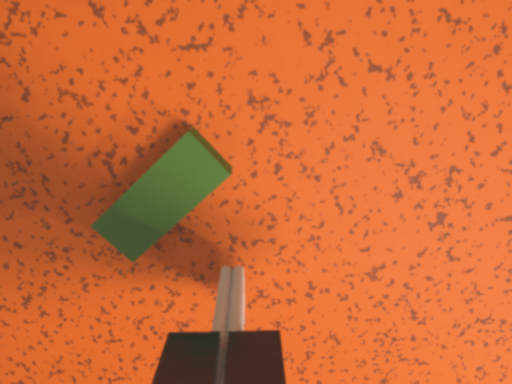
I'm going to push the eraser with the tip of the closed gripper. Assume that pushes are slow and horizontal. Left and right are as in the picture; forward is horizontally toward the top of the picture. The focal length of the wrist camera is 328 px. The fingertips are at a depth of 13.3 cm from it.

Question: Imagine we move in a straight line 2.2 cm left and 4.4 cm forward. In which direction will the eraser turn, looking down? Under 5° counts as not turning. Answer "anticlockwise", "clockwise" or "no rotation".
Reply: anticlockwise

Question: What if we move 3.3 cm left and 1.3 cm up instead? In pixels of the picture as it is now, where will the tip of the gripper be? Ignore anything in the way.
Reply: (140, 305)

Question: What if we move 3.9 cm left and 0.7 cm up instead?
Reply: (129, 296)

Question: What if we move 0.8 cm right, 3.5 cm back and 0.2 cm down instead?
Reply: (252, 347)
